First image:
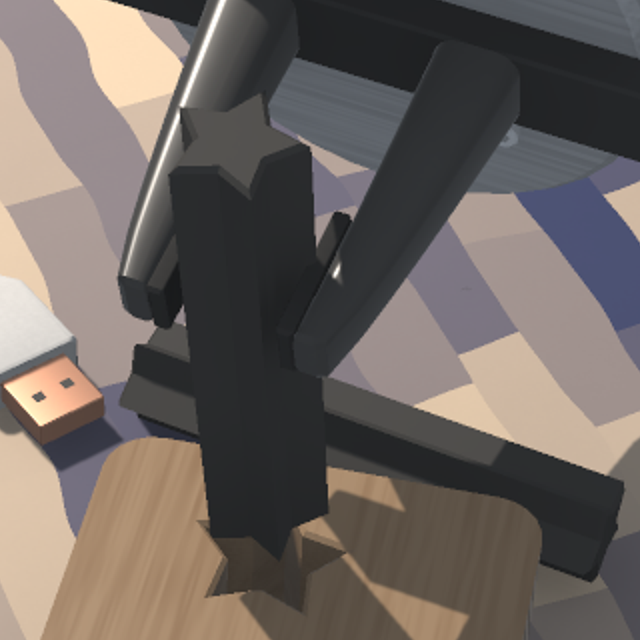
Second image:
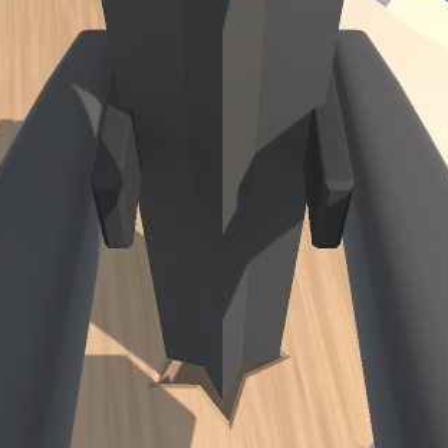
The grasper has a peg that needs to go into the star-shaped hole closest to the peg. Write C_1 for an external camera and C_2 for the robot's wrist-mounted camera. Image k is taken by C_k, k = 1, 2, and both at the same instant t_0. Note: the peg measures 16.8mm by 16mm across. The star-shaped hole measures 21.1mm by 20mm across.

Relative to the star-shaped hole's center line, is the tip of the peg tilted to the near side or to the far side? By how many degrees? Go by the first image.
Far side, 8.7°

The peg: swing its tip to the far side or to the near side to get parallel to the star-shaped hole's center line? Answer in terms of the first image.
Near side

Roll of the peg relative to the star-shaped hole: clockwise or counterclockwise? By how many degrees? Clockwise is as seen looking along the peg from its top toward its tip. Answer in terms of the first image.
Clockwise, 11.1°

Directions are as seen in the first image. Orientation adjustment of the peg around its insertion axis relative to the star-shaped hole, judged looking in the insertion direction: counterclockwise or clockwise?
counterclockwise

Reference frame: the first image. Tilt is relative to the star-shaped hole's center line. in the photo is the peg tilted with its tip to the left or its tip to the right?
right

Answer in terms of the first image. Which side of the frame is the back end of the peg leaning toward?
Left

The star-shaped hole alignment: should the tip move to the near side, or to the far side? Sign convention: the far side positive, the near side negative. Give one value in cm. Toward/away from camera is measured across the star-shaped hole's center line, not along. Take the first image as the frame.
-0.11
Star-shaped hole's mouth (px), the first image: (270, 554)
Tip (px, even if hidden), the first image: (266, 512)
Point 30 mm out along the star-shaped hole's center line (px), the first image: (275, 408)
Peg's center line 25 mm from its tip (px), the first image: (257, 410)
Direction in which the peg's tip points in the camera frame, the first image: [-0.01, 0.55, 0.84]
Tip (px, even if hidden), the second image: (222, 341)
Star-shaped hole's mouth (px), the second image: (215, 347)
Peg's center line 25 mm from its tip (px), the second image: (222, 264)
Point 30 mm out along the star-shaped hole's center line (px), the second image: (213, 296)
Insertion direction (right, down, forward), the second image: [0.00, 0.54, 0.84]
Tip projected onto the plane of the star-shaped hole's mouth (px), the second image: (222, 352)
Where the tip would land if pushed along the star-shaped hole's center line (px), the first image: (265, 548)

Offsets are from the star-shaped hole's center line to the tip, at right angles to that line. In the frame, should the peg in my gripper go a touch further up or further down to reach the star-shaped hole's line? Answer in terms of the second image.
up

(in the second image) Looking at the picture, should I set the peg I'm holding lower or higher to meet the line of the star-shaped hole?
higher
